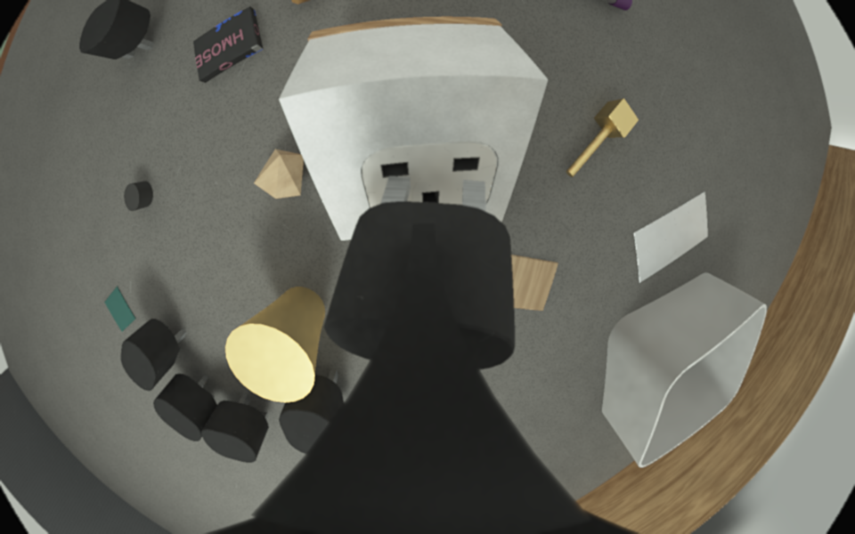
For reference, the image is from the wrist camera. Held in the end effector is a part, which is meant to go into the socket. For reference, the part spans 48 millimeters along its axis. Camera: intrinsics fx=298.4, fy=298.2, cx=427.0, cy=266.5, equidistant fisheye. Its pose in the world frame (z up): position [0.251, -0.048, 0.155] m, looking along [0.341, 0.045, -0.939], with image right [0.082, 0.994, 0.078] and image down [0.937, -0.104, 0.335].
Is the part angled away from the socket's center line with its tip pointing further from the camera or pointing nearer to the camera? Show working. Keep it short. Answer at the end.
If it were straight, the part would be seen about 53° from end-on
It's seen about 44° from end-on
Its back end leans 53 - 44 = 9° nearer to the camera, so its tip points further from the camera
Final answer: Further
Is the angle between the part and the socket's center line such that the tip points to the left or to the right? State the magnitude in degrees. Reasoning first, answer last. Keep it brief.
Tip at [436, 205]
10 mm back along its center line: [433, 228]
If it were straight, that would be at [441, 231]
The difference has a component of 6.7 px to the left
At about 3.33 px/mm, that's 6.7 / 3.33 = 2.0 mm
Its back end leans asin(2.0 / 10) = 12° that way, so its tip points to the right
Final answer: 12 degrees right
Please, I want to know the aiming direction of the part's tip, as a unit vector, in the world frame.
[-0.57, 0.22, -0.79]
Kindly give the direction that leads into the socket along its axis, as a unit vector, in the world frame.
[-0.70, 0.00, -0.72]
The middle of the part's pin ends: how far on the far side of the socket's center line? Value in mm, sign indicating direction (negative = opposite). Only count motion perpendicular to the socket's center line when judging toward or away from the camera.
0.9
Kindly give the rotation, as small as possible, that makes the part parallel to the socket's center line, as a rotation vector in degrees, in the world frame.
[-9, 9, 9]
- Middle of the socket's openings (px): [430, 186]
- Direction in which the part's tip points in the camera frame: [0.11, -0.82, 0.56]
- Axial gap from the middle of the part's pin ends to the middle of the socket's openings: 7.3 mm
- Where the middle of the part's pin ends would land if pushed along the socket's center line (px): [433, 188]
